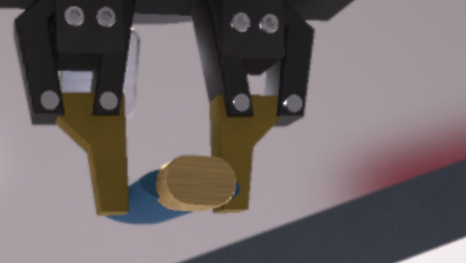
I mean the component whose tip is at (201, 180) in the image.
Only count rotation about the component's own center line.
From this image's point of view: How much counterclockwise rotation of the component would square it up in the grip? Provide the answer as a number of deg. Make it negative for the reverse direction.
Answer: 5
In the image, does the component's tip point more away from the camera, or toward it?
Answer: toward
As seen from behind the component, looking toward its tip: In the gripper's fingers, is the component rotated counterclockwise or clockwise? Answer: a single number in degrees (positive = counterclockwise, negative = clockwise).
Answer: 5
